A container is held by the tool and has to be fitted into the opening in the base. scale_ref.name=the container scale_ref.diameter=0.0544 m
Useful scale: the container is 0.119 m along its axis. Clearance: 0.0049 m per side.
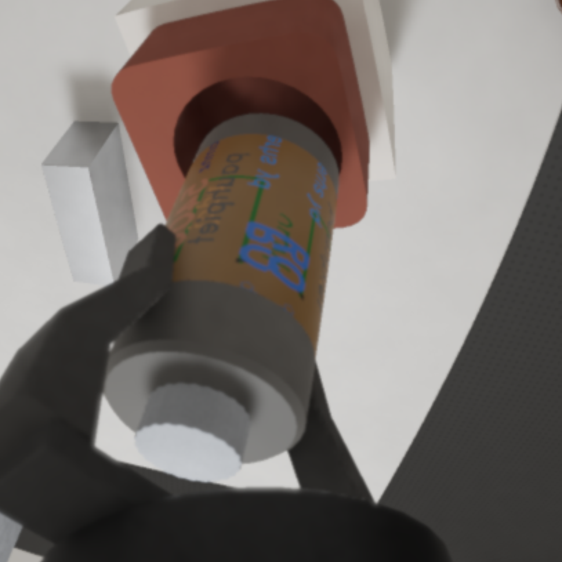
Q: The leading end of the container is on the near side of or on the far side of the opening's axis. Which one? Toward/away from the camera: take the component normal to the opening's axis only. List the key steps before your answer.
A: Leading end at [267, 174], opening at [256, 154]
Gap along the axis ≈ 2.0 mm
Pushed straight in, it lands at [268, 171]
Its miss has a component of 13.0 px to the far side
Scale that way ≈ 2.18 px/mm
Offset = 13.0 / 2.18 = 6.0 mm
Answer: Far side
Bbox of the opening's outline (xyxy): [173, 77, 342, 221]
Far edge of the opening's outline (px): [238, 217]
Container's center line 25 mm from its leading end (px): [256, 215]
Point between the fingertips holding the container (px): [227, 310]
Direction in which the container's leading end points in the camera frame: [0.23, -0.69, 0.69]
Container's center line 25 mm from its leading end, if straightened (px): [256, 215]
